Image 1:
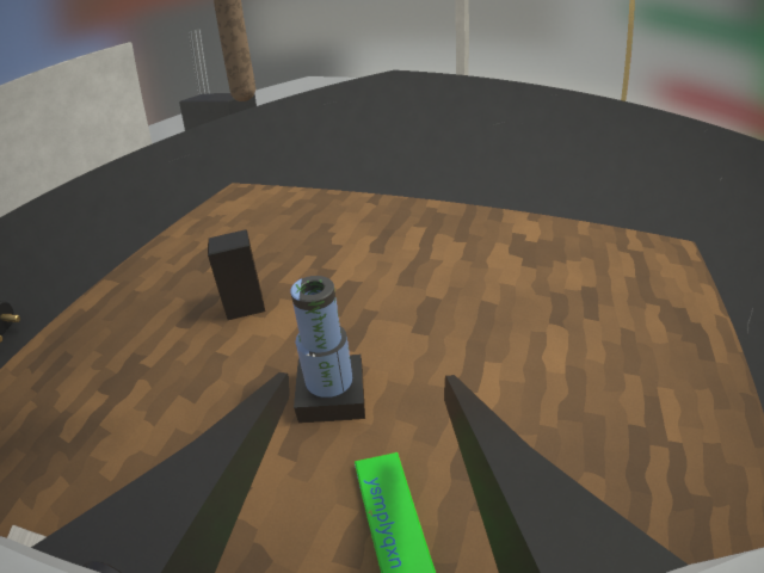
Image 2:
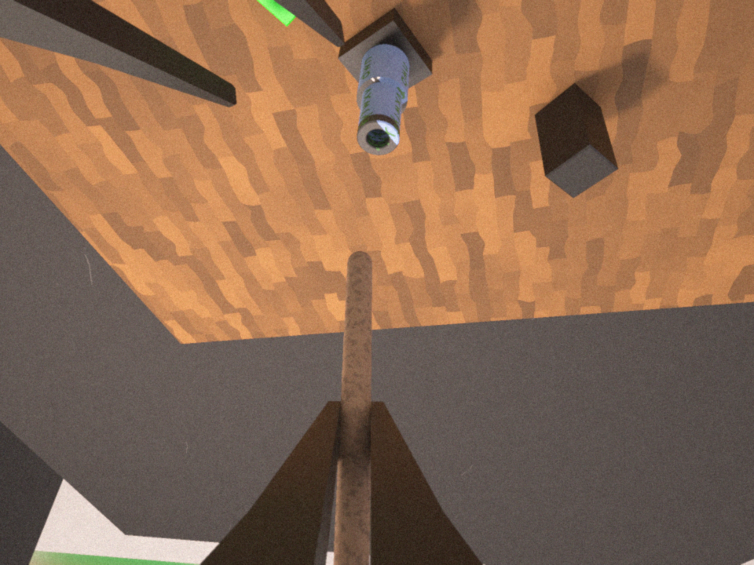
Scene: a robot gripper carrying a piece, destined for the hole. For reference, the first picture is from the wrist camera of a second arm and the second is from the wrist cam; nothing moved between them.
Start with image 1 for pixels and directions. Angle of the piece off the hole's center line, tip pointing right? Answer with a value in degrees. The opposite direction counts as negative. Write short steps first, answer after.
Tip at (245, 101)
20 mm back along its center line: (230, 20)
If it were straight, that would be at (234, 19)
The difference has a component of 4.1 px left
At about 4.41 px/mm, that's 4.1 / 4.41 = 0.9 mm
Its tail end leans asin(0.9 / 20) = 3° that way, so its tip points right
Answer: 3
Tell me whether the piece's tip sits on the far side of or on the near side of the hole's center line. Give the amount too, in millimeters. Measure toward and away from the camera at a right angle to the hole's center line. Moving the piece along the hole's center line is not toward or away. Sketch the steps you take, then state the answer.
Image 1: tip at (245, 101), hole at (312, 287)
Image 2: tip at (360, 254), hole at (377, 139)
Let g be the gap along the axis, d the offset away from image 1's camera, and s the offset to the right in image 1
s ≈ -9.8 mm
In image 1 it looks 45.9 mm out along the axis: 0.82 g + 0.57 d + 0.02 s = 45.9
In image 2 it looks -1.5 mm across the axis (right is positive): 0.8 d - 0.6 s = -1.5
Solving: g = 62.6 mm, d = -9.2 mm
Answer: near side, 9.2 mm
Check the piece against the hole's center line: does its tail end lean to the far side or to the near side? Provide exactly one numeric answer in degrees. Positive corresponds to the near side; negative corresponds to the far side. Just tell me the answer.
-2
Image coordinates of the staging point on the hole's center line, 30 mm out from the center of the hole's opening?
(298, 201)
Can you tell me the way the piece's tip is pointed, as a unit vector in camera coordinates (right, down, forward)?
[0.10, 0.83, 0.55]
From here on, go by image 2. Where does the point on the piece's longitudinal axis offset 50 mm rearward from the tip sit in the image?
(354, 448)
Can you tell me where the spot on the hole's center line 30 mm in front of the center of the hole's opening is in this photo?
(371, 202)
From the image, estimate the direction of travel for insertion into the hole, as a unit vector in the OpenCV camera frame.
[0.07, -0.78, 0.62]
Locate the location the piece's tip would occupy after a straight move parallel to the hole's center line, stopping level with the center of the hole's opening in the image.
(376, 104)
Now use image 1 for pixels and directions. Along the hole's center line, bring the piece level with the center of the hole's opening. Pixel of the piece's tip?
(284, 310)
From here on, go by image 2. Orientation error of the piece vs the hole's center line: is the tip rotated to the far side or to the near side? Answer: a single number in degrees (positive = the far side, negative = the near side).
1
